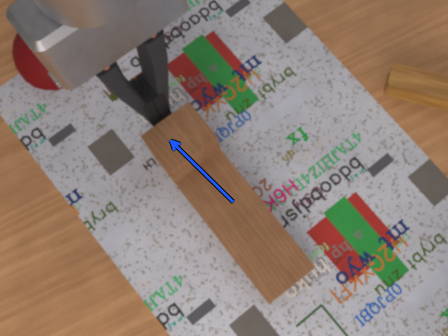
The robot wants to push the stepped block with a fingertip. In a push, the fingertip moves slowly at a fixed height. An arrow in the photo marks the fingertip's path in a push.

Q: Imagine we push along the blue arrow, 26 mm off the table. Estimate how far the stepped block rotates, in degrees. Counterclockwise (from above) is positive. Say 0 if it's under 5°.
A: 0
